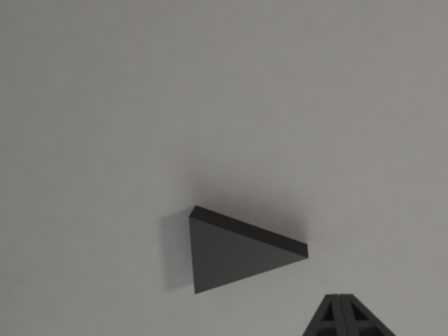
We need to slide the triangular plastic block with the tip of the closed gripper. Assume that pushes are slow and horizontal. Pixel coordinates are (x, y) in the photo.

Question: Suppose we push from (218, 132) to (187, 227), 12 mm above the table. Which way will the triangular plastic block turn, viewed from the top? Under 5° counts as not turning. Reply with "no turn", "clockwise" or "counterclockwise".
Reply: counterclockwise
